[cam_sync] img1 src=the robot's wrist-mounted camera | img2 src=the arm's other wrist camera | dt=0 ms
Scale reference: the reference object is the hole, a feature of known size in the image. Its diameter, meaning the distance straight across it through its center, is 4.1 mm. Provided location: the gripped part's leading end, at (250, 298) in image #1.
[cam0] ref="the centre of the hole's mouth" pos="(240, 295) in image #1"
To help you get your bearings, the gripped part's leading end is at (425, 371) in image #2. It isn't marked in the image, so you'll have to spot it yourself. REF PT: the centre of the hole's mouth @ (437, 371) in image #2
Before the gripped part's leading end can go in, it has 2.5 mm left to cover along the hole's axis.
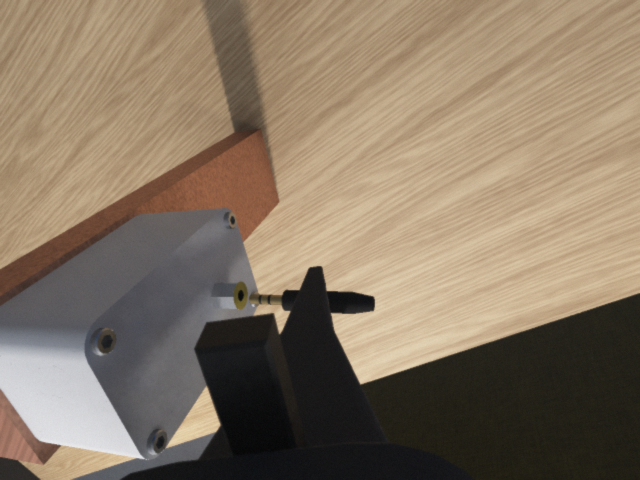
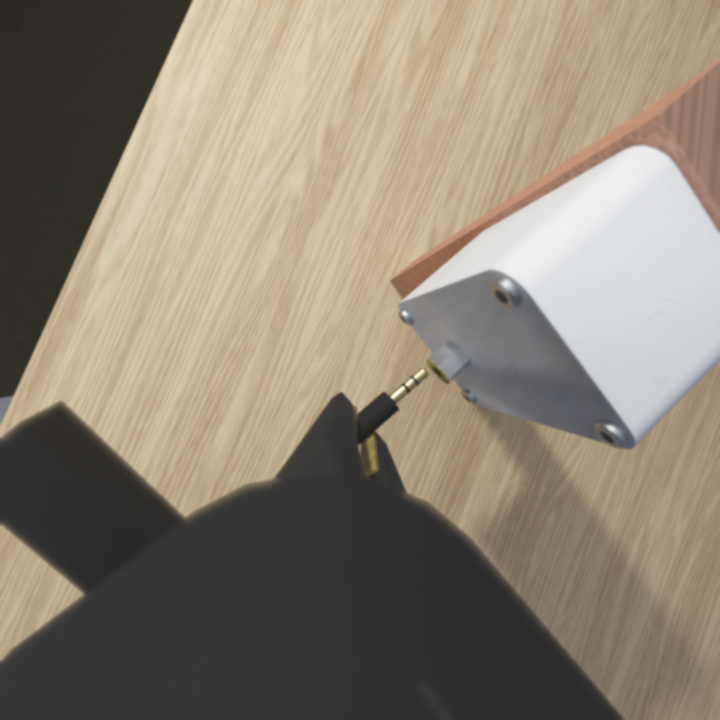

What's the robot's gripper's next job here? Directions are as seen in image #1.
Move the gripped part 1.2 mm toward the top of the picture and 2.5 mm toward the viewer. Then guide it straight in.
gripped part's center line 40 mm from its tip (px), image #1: (358, 303)
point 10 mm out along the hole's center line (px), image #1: (265, 295)
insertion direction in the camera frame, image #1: [-0.94, 0.04, 0.34]
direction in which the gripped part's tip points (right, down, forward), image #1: [-0.94, 0.01, 0.34]
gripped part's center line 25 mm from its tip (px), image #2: (363, 424)
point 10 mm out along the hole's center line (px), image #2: (413, 393)
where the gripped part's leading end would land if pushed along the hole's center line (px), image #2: (431, 365)
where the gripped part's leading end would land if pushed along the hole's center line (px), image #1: (244, 298)
